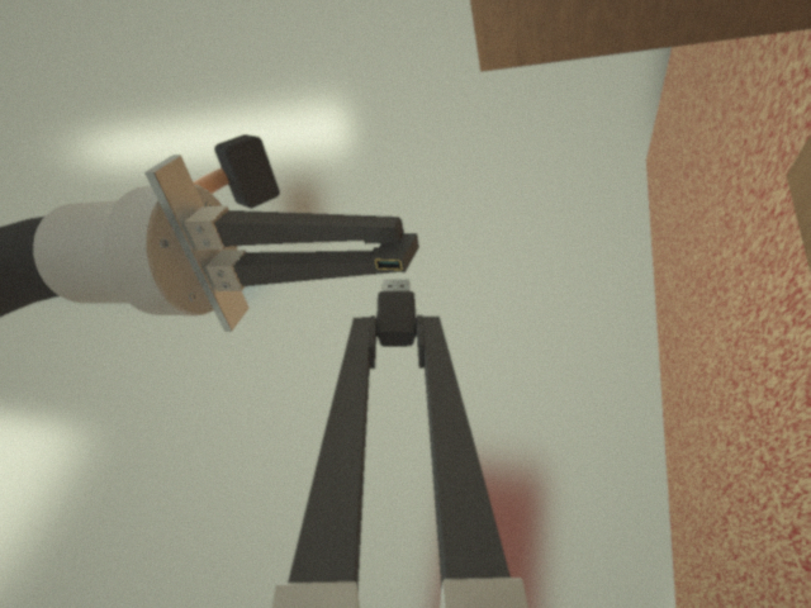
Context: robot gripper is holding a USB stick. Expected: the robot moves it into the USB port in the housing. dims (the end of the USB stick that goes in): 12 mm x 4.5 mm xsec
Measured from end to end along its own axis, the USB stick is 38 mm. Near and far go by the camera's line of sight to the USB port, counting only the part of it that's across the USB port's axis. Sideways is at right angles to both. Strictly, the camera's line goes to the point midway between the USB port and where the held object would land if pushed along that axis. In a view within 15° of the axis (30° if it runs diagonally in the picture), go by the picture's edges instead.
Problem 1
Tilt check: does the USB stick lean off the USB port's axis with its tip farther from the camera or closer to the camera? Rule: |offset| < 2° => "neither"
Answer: Farther
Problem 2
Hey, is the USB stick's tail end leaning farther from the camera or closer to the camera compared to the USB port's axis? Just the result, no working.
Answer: Closer
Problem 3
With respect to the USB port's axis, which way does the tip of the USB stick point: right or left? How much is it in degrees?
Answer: Left, 16°
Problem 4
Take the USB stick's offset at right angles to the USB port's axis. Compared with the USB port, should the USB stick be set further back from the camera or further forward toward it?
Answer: Further back
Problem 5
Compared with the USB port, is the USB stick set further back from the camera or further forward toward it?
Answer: Further forward
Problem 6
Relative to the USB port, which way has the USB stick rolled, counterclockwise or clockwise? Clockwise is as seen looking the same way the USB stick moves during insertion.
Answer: Clockwise
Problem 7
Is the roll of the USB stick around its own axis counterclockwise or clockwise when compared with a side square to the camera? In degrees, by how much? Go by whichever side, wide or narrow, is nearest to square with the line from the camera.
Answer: 0°
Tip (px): (396,283)
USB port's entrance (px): (388,264)
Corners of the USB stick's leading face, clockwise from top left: (382,279), (409,278), (409,287), (382,287)
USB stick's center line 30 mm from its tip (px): (396,325)
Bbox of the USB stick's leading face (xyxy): [382, 278, 409, 287]
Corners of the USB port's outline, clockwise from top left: (375,259), (399,261), (401,269), (377,268)
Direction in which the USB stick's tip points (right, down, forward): [-0.02, -0.59, 0.81]
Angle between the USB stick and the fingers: 0°
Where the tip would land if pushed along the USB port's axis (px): (405,266)
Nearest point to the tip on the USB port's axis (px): (378,281)
